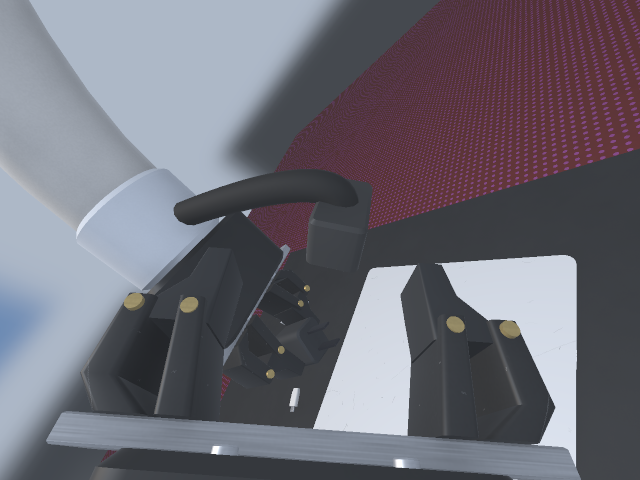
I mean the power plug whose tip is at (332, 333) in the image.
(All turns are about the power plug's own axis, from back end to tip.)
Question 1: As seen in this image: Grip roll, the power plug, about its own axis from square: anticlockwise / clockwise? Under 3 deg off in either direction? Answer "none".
clockwise
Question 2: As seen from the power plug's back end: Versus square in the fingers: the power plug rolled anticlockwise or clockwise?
anticlockwise
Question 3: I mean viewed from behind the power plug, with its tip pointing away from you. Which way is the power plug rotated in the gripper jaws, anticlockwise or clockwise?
anticlockwise
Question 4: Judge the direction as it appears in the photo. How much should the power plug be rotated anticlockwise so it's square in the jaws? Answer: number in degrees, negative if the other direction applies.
+20
